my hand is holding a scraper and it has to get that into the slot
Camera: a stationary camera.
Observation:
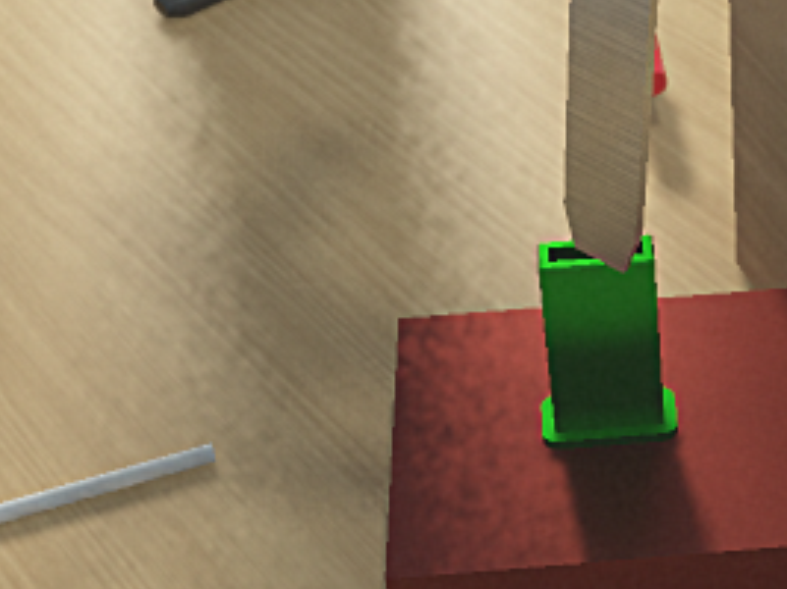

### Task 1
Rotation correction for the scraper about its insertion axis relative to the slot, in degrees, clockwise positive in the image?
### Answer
-38.9
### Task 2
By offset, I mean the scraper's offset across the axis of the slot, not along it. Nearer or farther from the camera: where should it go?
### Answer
farther
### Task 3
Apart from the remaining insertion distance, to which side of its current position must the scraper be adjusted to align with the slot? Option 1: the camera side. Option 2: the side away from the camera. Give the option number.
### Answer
2
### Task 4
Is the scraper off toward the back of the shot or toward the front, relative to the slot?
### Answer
Toward the front
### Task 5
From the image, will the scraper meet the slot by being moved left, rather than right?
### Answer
Yes
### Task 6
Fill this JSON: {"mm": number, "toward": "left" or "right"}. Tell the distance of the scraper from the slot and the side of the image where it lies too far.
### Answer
{"mm": 1, "toward": "right"}
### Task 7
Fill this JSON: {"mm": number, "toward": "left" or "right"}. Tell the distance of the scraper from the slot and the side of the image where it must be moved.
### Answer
{"mm": 1, "toward": "left"}
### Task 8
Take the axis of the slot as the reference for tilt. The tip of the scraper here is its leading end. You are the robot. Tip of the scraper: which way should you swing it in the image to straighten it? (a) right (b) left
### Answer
a
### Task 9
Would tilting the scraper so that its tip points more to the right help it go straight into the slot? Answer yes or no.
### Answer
yes
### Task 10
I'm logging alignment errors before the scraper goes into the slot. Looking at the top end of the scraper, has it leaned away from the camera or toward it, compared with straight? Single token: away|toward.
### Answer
toward
